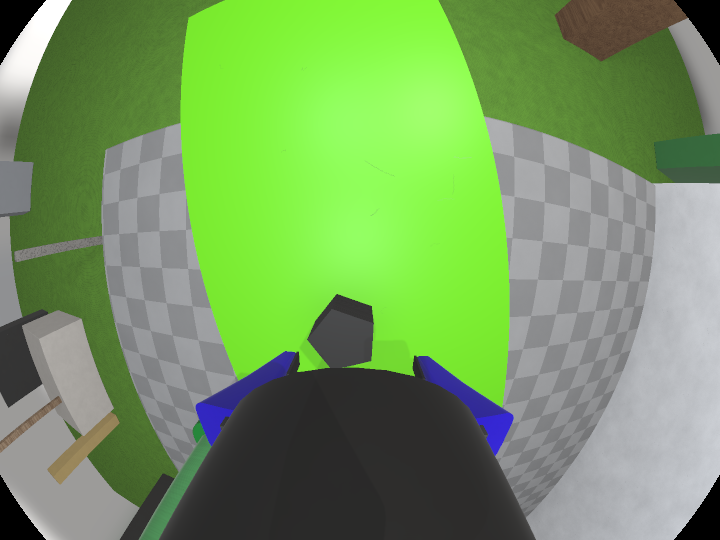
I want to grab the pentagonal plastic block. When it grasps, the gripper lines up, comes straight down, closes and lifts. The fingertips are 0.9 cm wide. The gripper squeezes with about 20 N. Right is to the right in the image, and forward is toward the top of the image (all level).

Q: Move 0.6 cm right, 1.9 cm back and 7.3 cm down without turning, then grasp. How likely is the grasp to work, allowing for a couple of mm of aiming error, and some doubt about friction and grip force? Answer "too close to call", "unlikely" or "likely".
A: unlikely

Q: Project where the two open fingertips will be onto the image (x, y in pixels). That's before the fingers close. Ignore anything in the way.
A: (327, 333) and (401, 335)

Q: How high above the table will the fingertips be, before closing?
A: 2.5 cm
